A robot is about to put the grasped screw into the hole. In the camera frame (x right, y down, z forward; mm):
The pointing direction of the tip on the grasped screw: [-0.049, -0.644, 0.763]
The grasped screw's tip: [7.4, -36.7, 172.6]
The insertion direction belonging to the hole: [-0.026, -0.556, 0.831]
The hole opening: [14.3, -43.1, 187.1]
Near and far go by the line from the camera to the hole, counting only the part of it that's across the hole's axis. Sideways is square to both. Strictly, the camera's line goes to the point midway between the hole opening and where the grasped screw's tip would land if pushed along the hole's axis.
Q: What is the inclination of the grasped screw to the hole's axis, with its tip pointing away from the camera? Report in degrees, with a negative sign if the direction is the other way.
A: -6.5
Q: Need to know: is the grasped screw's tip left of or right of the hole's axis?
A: left
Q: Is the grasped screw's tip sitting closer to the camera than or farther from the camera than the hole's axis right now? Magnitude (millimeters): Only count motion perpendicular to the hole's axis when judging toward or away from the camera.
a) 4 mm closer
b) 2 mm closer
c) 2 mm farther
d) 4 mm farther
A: a
